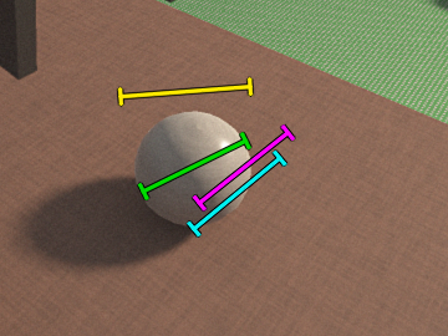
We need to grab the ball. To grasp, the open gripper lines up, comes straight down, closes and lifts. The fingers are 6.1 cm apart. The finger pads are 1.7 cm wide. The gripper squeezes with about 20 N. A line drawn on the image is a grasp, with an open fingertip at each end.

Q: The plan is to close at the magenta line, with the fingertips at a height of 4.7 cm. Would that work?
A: No
